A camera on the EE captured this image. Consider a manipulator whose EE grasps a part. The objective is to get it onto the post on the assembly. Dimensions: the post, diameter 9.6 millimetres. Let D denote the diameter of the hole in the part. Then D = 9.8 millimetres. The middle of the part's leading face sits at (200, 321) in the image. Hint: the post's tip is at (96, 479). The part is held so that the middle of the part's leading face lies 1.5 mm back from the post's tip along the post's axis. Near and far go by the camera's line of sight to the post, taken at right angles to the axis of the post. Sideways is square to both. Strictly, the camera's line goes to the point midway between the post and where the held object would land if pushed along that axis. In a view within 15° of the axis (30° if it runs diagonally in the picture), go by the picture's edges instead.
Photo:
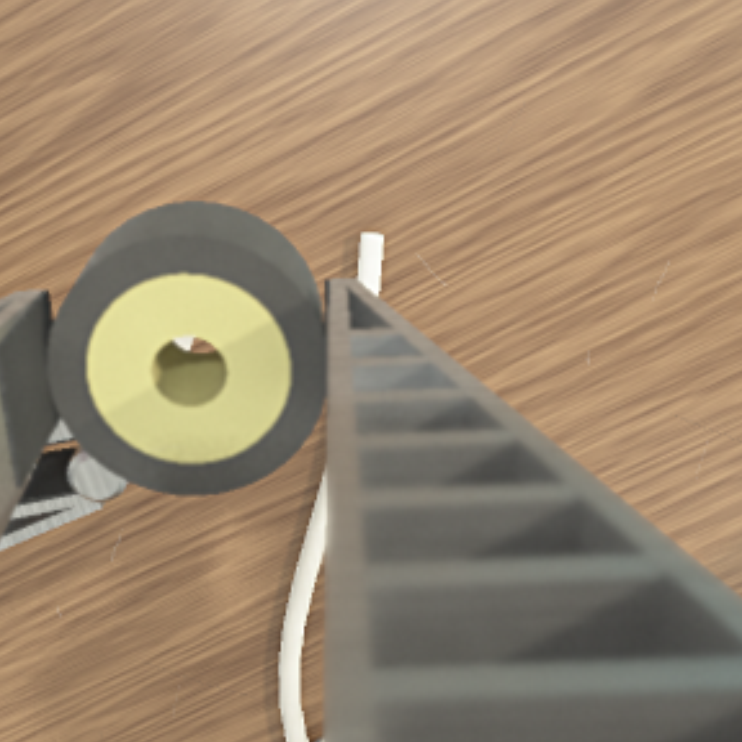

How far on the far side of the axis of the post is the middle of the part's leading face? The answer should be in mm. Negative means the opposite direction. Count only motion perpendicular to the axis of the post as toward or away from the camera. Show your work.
Leading end at (200, 321), post at (96, 479)
Gap along the axis ≈ 1.5 mm
Pushed straight on, it lands at (201, 318)
Its miss has a component of 187.6 px closer to the camera
Scale that way ≈ 5.81 px/mm
Offset = 187.6 / 5.81 = 32.3 mm
=> -32.3
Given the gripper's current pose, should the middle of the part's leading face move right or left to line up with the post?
Left
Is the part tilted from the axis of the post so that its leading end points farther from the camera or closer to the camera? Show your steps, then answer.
If it were straight, the part would be seen about 22° from end-on
It's seen about 19° from end-on
Its tail end leans 22 - 19 = 3° closer to the camera, so its leading end points farther from the camera
=> Farther
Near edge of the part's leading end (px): (243, 209)
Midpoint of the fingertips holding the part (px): (192, 346)
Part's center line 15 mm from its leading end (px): (192, 357)
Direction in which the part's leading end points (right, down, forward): [-0.05, -0.39, 0.92]
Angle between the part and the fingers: 3°
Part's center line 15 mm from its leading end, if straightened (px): (187, 361)
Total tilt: 3°
